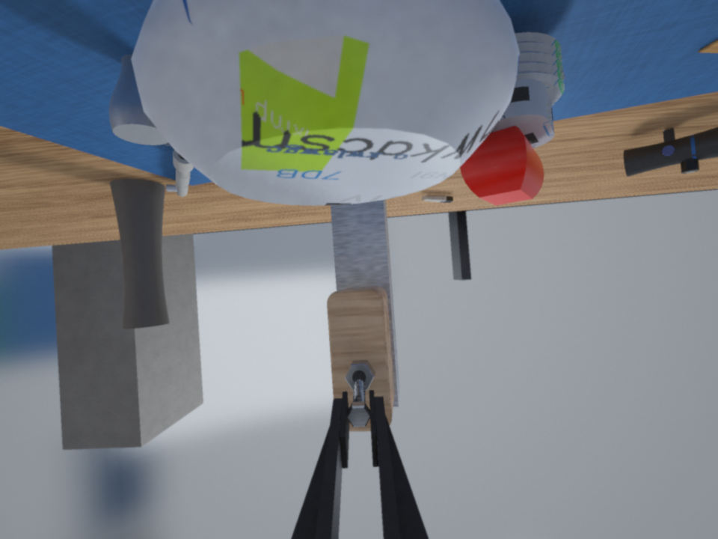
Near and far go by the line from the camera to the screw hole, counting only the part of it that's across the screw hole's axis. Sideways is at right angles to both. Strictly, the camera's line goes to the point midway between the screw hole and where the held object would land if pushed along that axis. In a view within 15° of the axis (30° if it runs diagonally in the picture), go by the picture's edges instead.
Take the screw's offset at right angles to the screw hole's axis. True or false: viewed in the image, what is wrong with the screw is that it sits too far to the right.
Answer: True

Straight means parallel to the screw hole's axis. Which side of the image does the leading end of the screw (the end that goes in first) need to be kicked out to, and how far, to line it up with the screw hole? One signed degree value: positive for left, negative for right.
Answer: -9°

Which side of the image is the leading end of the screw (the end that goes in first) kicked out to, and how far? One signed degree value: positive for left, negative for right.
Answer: 9°

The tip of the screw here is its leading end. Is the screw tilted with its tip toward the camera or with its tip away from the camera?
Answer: It's tilted 3° with its tip toward the camera.

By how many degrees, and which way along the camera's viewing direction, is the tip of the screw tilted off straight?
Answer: 3° toward the camera

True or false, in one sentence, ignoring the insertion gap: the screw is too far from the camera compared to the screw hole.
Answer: True, it is too far from the camera.

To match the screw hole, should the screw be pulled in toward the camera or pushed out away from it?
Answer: Pulled in
